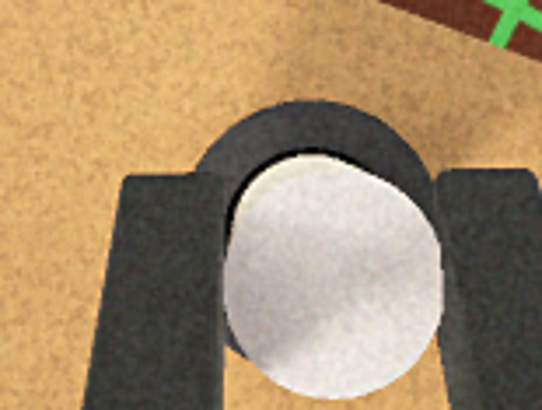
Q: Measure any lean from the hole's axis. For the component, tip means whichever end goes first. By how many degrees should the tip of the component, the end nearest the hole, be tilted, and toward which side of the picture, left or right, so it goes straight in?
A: 2° to the right

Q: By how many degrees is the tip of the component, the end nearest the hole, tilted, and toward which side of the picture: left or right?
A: 2° to the left

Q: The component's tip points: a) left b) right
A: a
